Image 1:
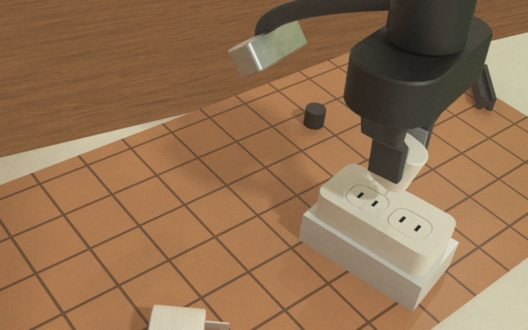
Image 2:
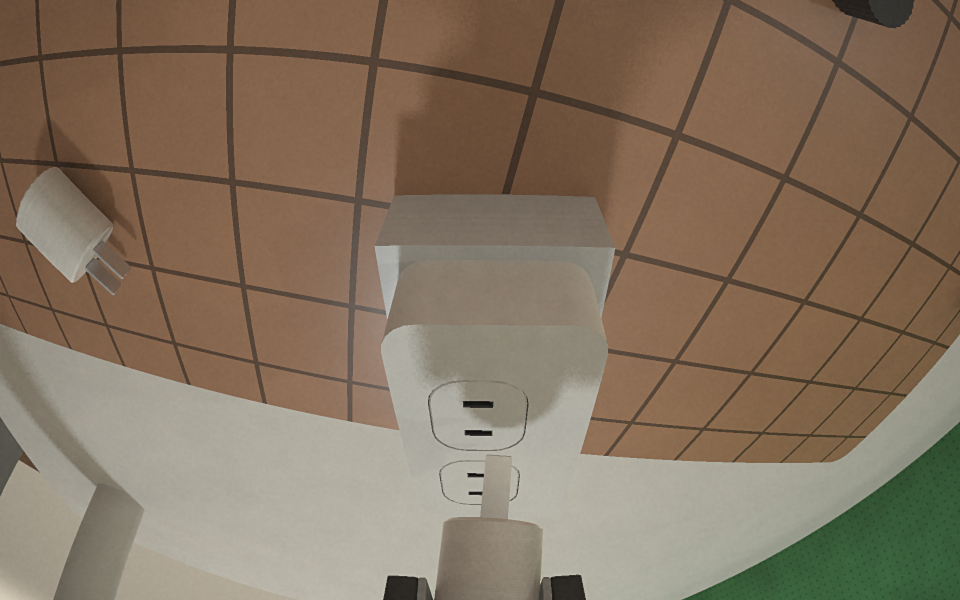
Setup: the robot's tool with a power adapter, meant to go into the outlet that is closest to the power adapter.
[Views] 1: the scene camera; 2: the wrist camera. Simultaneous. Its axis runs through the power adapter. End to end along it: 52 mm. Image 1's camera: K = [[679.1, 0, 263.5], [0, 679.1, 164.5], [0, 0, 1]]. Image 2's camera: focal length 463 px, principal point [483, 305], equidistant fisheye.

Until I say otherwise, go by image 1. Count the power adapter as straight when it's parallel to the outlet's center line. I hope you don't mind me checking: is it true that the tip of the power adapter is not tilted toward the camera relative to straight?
Yes

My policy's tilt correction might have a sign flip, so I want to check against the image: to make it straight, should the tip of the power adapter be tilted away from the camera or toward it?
The tip should be tilted toward the camera.

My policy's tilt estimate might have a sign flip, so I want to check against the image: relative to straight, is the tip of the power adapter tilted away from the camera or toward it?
The tip is tilted away from the camera.

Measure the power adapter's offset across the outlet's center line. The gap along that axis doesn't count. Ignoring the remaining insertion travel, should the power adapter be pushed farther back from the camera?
No.

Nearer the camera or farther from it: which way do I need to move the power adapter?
Nearer the camera.

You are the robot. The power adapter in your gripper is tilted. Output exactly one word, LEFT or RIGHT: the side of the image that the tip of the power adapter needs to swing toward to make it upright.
RIGHT

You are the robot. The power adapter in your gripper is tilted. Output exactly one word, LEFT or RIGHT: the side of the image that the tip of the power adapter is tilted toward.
LEFT

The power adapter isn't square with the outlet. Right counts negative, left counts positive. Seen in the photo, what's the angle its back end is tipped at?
-12°

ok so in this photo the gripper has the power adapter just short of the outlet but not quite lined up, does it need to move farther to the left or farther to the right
farther to the left

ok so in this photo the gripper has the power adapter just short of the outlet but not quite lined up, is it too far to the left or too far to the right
too far to the right
